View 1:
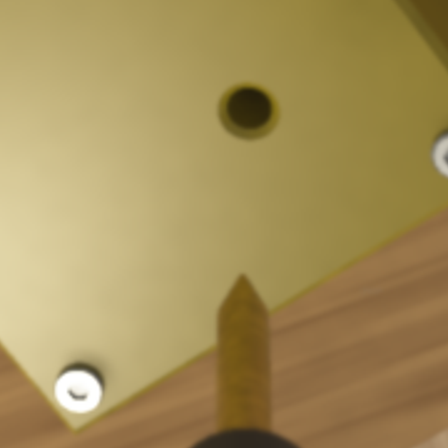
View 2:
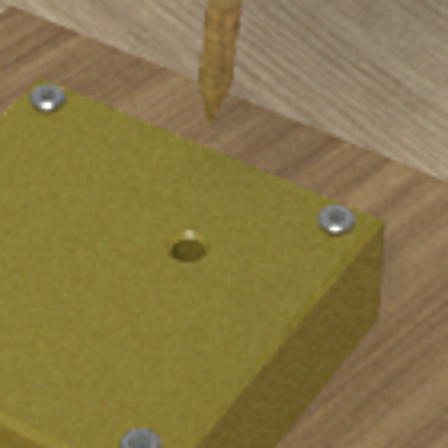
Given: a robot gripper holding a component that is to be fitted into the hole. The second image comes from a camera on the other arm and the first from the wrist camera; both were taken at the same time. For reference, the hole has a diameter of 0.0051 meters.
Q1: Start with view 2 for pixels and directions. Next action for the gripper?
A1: Swing the component's tail end 6° left, pivoting on its tip. Move the component 0.36 cm left and 0.33 cm away from the camera. Then push it straight in.
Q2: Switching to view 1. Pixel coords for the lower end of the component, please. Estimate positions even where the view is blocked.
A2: (242, 276)
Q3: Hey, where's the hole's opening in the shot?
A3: (248, 111)
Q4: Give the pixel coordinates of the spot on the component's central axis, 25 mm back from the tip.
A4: (243, 435)
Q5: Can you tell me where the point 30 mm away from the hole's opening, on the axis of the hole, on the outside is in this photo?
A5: (214, 247)
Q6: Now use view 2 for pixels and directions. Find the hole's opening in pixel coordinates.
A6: (188, 246)
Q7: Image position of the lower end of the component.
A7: (210, 120)
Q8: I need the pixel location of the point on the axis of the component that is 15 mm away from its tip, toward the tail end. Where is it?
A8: (220, 33)
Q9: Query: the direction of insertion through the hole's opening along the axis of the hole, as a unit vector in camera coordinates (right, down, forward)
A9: [-0.02, 0.73, 0.68]
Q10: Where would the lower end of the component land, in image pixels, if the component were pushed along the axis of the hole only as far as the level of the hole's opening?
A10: (212, 261)
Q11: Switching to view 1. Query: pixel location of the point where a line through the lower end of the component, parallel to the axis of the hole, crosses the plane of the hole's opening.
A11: (269, 149)
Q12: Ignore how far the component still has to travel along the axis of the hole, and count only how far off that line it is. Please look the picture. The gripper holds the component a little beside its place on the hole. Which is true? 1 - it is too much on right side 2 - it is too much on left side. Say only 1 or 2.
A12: 1
